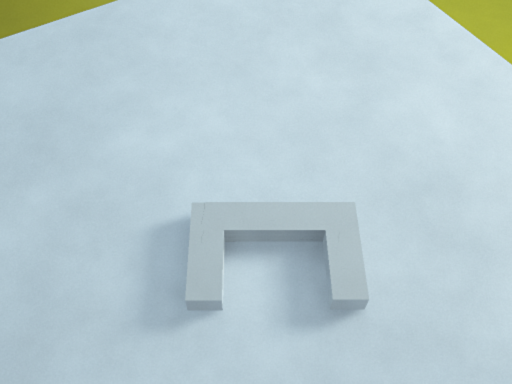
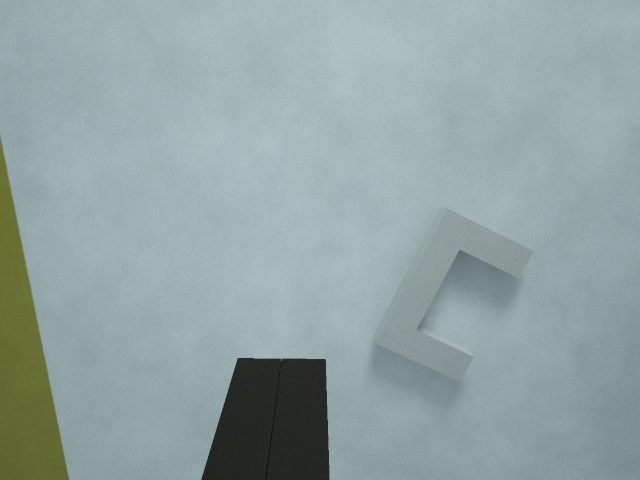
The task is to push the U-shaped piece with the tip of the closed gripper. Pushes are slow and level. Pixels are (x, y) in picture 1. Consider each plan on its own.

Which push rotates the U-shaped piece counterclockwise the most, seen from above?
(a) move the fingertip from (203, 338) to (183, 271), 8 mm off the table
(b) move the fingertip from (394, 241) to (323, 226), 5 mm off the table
(b)

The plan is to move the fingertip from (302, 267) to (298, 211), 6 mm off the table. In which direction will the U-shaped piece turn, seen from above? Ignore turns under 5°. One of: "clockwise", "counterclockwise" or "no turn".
counterclockwise

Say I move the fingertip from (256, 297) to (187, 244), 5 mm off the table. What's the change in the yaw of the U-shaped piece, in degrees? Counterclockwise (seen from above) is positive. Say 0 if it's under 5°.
-31

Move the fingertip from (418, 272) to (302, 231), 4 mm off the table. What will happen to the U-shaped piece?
It slides, and turns counterclockwise by about 20° (seen from above).

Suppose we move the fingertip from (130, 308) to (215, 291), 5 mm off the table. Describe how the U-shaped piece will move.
It slides, and turns counterclockwise by about 10° (seen from above).

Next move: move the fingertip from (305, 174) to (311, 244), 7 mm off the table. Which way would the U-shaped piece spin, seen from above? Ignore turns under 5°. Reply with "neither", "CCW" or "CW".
CW

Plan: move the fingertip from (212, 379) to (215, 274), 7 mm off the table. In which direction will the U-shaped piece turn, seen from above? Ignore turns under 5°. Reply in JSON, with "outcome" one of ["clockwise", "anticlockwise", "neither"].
{"outcome": "clockwise"}

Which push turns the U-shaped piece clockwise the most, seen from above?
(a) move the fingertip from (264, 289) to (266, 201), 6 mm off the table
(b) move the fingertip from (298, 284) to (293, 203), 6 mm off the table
(a)
